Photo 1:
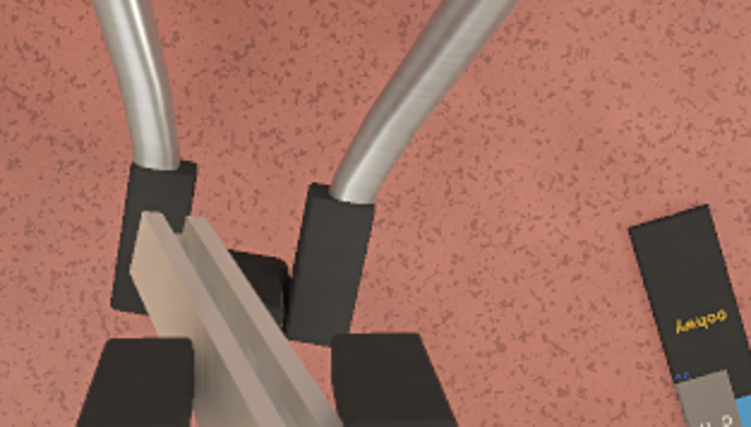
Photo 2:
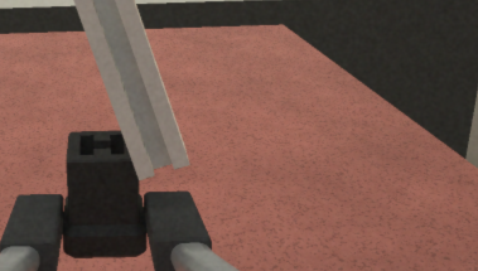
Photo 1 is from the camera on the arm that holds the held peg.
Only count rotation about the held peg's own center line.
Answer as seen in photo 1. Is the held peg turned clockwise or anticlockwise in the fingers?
Clockwise
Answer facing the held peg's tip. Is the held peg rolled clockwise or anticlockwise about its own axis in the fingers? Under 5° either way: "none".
Anticlockwise
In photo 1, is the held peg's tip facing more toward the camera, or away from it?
Away
